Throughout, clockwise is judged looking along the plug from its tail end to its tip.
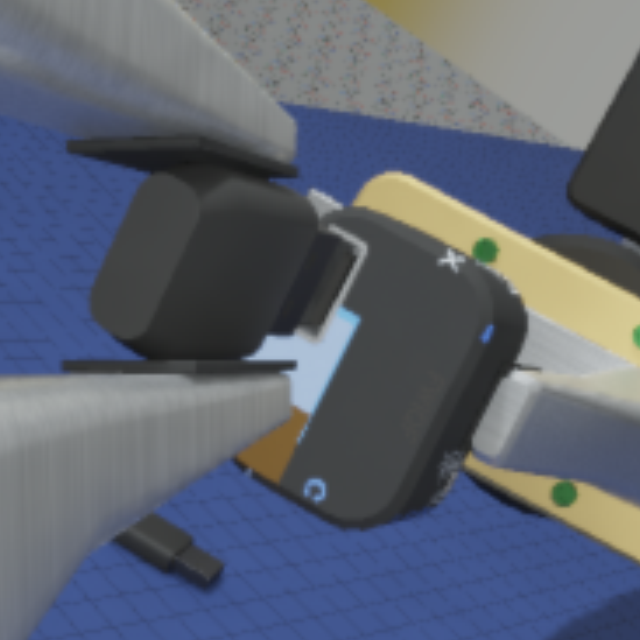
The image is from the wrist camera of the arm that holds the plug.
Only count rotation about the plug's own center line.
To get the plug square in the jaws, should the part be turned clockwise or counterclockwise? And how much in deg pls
28° counterclockwise
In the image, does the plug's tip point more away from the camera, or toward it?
away
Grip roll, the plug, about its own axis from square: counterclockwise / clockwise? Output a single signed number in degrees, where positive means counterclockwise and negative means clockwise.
-28
